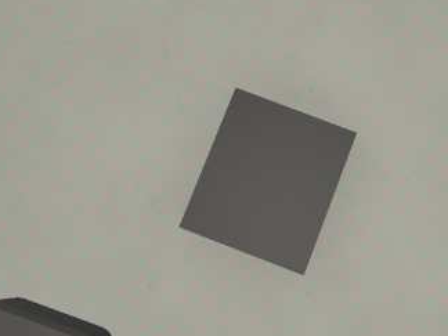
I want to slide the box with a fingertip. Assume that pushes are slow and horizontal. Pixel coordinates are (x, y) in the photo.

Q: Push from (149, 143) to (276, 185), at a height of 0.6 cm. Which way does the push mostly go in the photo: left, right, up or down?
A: right

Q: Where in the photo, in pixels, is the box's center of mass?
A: (269, 182)

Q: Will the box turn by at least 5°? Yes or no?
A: No
